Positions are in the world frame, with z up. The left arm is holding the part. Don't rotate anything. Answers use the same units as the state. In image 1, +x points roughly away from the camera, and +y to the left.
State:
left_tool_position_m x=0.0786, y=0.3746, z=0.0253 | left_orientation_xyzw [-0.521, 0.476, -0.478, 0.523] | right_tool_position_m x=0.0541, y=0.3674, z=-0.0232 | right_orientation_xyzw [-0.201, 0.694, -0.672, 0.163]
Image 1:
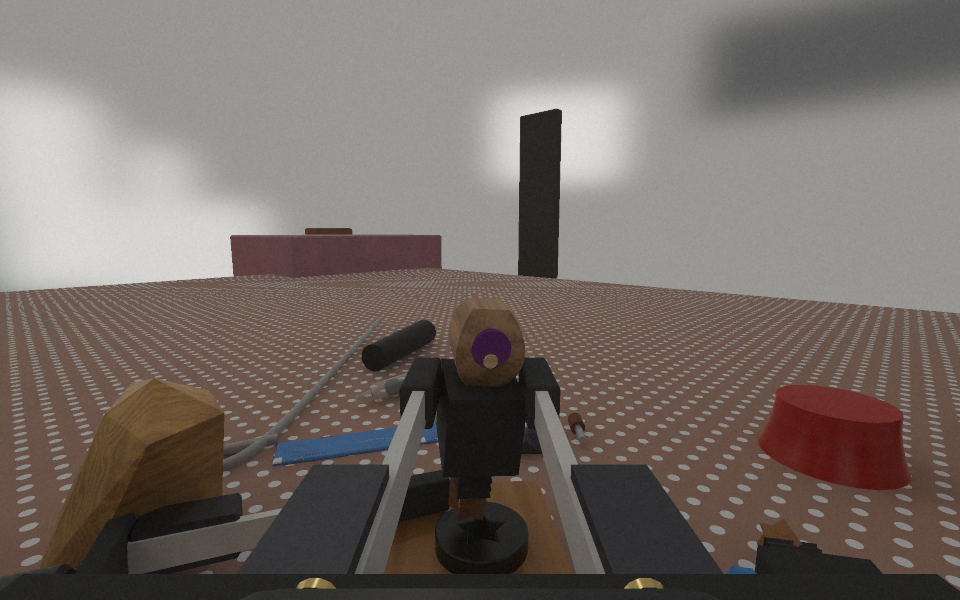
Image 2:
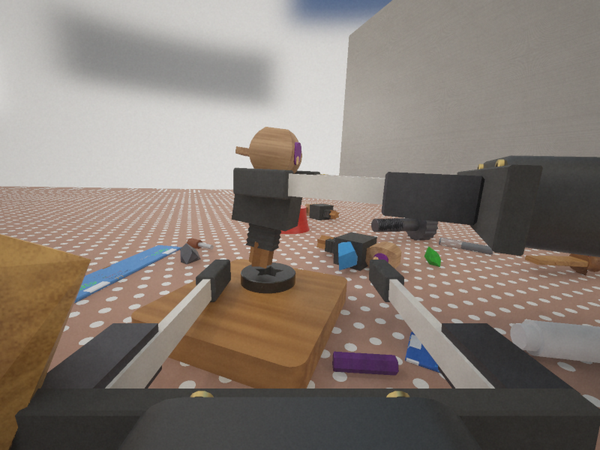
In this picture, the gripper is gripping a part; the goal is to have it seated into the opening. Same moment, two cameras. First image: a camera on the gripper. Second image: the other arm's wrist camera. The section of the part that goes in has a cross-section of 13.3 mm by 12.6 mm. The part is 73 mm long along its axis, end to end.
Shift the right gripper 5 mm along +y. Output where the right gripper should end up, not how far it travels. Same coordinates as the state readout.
x=0.0541, y=0.3724, z=-0.0232
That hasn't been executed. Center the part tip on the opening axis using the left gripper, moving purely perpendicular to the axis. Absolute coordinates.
x=0.0761, y=0.3697, z=0.0253
